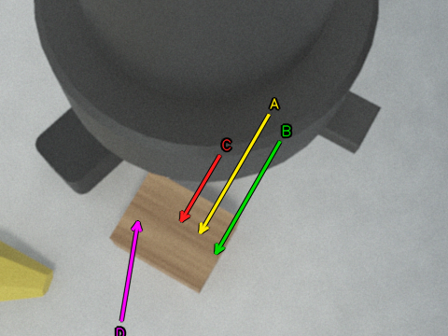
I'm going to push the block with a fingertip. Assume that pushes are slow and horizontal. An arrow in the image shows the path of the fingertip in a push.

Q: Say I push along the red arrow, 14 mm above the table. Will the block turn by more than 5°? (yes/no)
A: no
